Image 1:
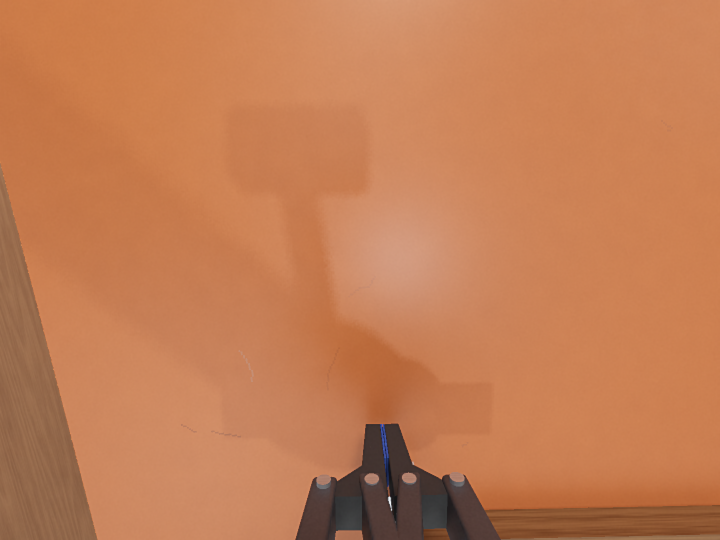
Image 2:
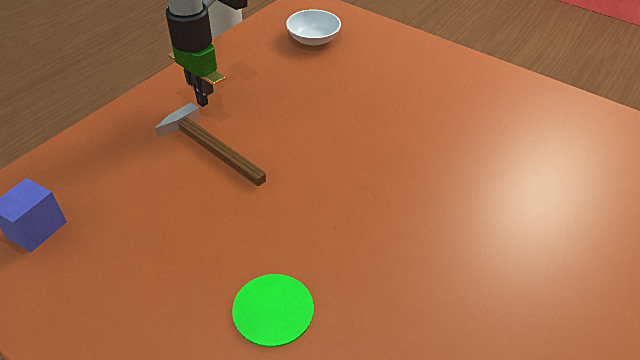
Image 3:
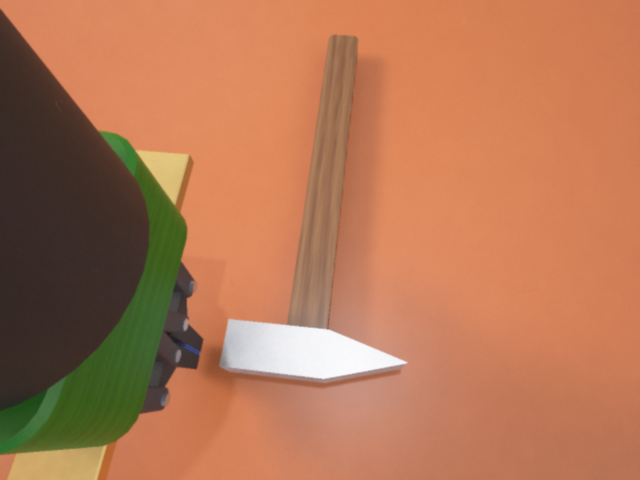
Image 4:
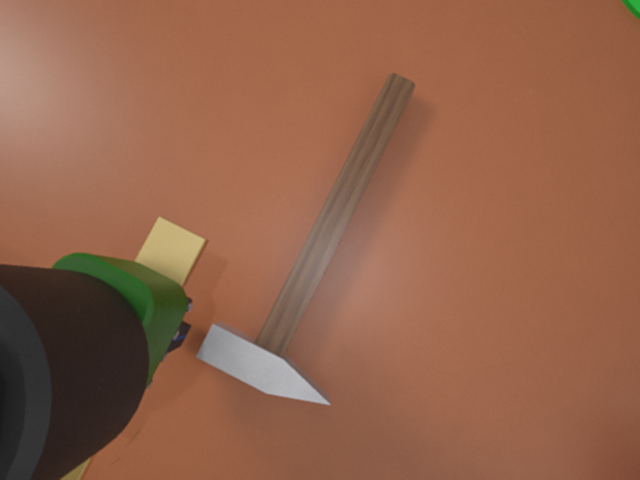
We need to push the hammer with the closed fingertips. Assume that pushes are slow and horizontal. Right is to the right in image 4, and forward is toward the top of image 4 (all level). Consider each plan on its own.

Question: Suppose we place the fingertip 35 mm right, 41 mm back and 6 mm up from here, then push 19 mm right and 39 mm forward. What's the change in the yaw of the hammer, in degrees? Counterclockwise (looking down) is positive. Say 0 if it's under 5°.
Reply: 0

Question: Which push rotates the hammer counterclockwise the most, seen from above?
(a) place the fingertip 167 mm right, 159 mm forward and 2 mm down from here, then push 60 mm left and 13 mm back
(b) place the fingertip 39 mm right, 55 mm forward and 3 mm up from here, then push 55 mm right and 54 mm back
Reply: (a)

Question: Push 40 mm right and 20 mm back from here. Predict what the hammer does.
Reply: It slides, and turns counterclockwise by about 15° (seen from above).

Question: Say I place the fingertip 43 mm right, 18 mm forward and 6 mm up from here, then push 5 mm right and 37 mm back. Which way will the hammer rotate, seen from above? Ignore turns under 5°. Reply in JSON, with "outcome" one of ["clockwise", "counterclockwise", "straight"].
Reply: {"outcome": "counterclockwise"}

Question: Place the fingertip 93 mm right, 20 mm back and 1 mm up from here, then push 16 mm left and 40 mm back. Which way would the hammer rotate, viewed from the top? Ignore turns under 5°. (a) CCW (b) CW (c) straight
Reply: b

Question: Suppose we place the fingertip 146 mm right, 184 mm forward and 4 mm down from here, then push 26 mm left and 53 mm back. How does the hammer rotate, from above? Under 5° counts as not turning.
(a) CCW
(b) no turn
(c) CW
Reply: b
